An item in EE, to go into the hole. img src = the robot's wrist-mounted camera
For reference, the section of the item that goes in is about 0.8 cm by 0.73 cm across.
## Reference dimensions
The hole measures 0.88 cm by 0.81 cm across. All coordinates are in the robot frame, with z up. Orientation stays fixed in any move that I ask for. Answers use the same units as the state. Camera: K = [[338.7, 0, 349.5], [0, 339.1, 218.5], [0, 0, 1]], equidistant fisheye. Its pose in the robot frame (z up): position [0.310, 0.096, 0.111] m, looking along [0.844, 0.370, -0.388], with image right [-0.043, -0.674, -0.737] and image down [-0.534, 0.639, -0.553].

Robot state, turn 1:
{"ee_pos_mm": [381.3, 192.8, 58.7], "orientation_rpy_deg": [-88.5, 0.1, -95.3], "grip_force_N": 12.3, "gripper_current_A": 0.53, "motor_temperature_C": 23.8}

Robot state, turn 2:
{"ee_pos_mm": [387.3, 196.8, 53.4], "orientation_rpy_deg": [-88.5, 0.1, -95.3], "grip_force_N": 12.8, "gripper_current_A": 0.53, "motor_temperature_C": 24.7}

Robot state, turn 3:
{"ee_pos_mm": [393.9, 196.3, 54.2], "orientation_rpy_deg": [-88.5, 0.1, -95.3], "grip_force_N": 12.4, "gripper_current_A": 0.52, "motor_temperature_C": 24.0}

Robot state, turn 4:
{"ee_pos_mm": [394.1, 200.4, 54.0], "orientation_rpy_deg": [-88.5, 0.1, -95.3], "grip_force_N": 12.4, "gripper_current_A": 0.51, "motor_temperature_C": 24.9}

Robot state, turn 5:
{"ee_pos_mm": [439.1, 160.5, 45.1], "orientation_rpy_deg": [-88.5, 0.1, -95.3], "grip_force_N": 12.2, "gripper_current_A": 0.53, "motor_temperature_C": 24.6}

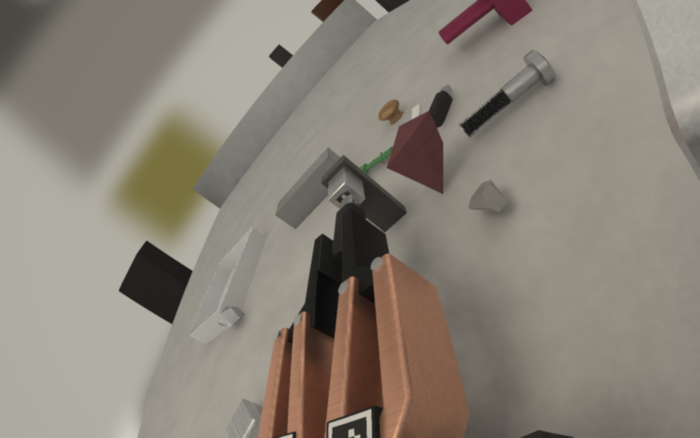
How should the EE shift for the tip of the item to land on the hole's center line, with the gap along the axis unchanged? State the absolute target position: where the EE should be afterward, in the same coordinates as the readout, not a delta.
[439.1, 164.2, 45.1]
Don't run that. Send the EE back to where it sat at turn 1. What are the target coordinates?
[381.3, 192.8, 58.7]
